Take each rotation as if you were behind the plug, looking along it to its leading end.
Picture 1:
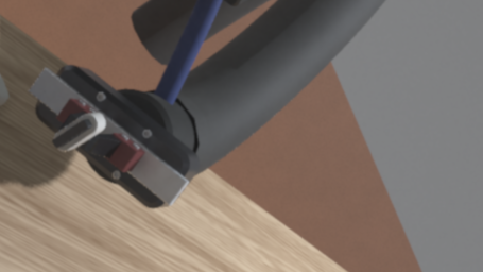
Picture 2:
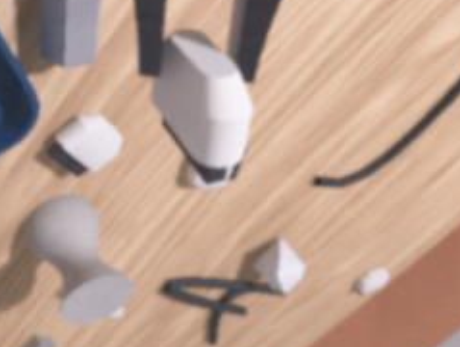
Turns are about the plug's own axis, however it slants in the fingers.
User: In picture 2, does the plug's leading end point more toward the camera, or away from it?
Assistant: Away

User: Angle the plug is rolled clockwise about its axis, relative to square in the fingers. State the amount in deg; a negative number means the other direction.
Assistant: -22

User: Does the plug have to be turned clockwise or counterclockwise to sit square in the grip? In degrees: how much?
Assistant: 22 degrees clockwise

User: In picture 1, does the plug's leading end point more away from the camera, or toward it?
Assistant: Toward
